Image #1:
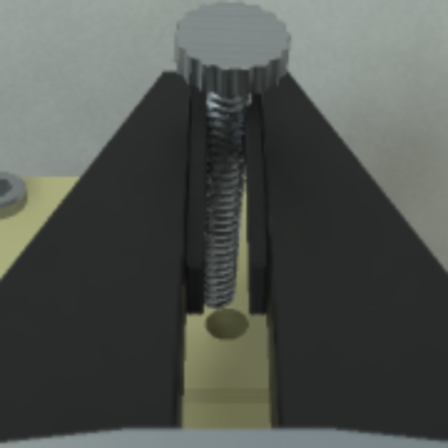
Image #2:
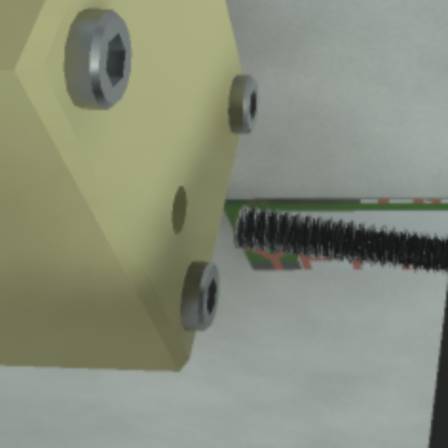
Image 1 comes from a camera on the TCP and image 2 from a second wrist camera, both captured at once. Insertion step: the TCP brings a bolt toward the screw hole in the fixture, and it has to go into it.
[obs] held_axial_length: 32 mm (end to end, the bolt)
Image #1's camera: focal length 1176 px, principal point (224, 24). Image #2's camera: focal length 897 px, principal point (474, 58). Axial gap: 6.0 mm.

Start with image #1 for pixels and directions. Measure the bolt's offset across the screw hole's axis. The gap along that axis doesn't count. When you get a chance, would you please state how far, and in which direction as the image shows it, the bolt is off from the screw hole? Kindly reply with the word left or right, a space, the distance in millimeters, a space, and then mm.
left 1 mm
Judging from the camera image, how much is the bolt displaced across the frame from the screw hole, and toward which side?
1 mm toward the left
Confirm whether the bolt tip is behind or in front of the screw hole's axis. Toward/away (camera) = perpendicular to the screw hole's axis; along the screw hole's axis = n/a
In front
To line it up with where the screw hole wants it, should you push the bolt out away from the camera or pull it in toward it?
Push out
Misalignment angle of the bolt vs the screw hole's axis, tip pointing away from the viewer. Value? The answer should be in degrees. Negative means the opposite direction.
+5
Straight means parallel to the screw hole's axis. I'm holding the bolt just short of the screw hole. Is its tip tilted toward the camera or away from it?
Away from the camera.
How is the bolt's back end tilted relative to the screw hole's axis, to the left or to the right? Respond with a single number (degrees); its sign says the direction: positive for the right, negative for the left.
+3
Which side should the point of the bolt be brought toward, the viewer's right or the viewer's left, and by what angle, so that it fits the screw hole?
The viewer's right, 3°
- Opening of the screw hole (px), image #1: (226, 324)
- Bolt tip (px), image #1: (215, 295)
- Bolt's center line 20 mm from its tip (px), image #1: (225, 142)
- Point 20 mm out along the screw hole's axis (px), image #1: (227, 168)
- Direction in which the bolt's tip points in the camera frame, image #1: [-0.05, 0.81, 0.59]
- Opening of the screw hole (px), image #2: (179, 209)
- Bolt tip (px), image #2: (238, 226)
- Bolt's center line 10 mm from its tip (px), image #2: (349, 241)
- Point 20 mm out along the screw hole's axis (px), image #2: (396, 218)
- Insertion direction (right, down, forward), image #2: [-1.00, -0.04, -0.03]
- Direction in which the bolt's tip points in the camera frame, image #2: [-0.99, -0.14, -0.01]
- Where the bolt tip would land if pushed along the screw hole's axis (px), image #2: (171, 223)
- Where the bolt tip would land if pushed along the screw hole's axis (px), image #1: (215, 339)
